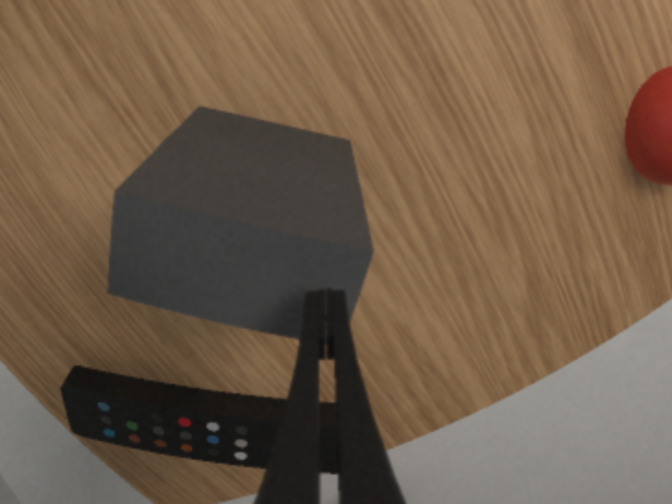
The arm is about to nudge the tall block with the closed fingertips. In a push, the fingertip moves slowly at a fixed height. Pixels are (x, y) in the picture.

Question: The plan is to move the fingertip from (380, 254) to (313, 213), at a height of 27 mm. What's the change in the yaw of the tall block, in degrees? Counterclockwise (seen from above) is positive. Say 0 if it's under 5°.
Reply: 0
